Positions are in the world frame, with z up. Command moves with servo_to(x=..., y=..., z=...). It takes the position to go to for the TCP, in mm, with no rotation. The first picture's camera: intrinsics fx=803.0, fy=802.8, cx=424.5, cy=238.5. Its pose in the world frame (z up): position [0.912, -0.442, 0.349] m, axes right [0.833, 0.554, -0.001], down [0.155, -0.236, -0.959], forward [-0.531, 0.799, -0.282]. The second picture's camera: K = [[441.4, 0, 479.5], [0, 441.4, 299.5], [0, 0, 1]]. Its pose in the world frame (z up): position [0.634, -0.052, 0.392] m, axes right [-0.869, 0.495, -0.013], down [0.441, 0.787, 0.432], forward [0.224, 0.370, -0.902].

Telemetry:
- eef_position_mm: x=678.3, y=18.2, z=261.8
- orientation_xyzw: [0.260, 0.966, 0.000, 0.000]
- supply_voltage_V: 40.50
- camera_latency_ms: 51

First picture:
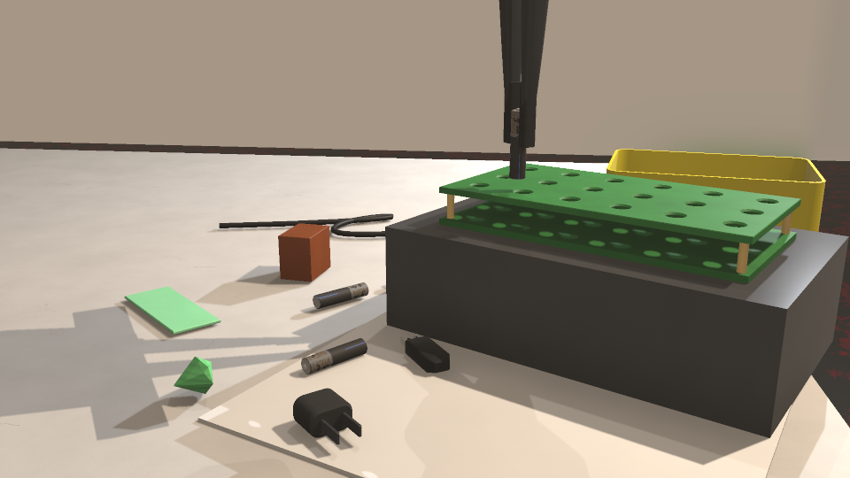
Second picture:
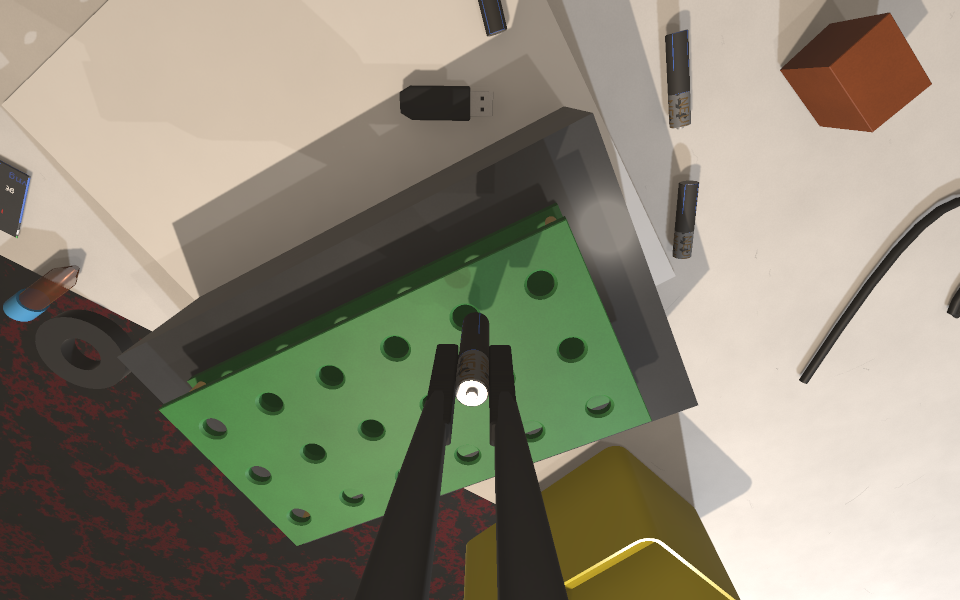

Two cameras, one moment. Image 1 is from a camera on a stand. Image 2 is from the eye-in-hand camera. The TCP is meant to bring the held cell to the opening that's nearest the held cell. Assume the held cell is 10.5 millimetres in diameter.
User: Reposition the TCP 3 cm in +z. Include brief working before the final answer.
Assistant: Now at x=678.3, y=18.2, z=261.8
Move by x=0.0, y=0.0, z=30.0
x: 678.3 + 0.0 = 678.3
y: 18.2 + 0.0 = 18.2
z: 261.8 + 30.0 = 291.8
Final answer: servo_to(x=678.3, y=18.2, z=291.8)
